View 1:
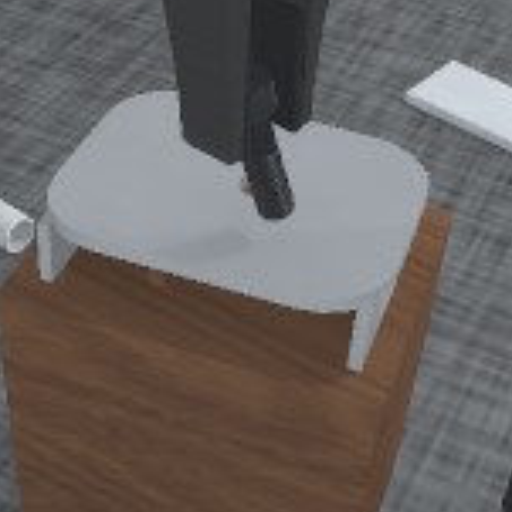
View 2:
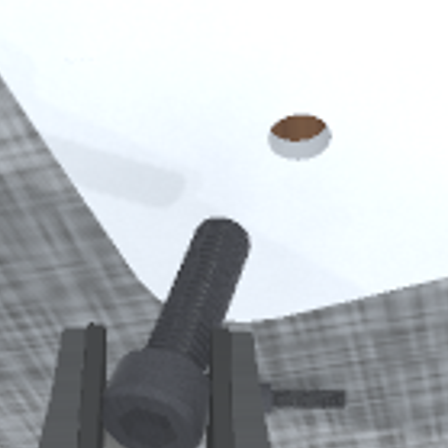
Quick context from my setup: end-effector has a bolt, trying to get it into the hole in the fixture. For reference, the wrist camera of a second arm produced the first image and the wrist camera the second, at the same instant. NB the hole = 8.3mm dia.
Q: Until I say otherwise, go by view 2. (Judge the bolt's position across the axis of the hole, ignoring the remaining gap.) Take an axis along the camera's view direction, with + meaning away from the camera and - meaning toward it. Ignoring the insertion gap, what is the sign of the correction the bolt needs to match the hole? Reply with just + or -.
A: -

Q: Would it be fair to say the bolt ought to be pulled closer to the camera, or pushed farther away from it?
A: pulled

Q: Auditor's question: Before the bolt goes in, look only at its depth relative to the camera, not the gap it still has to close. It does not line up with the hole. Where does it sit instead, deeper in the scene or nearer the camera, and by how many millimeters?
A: Deeper in the scene, 12.3 mm

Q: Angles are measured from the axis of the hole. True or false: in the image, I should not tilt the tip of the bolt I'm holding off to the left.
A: False

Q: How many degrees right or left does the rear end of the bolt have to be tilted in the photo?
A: 15° right.

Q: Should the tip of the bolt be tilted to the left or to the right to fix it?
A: The tip should be tilted to the left.

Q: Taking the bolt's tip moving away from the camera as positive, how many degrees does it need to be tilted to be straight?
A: -10°

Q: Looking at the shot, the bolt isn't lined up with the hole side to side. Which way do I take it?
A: Right

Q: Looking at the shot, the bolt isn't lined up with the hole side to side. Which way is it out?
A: Left

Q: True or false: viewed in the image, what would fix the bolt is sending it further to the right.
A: True
